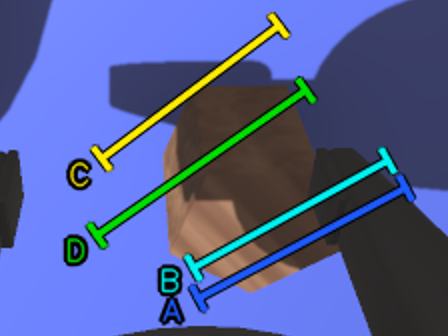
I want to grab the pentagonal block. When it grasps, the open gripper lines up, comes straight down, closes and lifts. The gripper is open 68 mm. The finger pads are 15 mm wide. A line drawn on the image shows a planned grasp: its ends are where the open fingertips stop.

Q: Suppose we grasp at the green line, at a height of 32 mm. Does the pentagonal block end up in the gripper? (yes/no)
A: no
